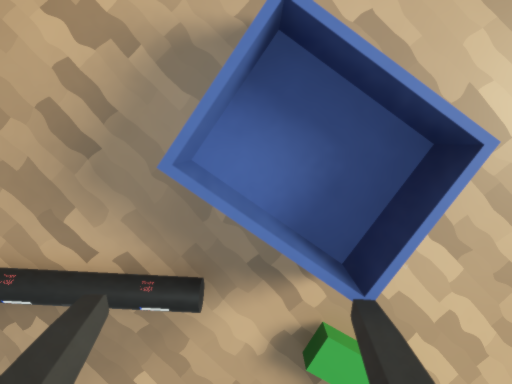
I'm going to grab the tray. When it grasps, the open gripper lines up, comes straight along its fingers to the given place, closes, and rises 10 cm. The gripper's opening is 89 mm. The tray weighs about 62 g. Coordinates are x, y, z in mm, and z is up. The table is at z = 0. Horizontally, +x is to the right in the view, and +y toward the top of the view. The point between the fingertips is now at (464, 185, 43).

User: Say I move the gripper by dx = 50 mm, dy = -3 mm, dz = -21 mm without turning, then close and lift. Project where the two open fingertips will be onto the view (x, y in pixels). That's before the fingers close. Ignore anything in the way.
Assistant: (246, 287) and (457, 291)

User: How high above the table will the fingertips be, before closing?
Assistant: 22 mm

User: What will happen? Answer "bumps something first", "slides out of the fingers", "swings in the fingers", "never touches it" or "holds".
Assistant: slides out of the fingers

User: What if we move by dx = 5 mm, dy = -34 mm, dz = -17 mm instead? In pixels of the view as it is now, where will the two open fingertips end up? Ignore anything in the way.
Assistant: (142, 360) and (351, 365)

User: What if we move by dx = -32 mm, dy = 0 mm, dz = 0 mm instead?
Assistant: (21, 302) and (264, 306)

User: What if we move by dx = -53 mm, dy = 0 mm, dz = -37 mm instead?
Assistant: (29, 267) and (218, 270)
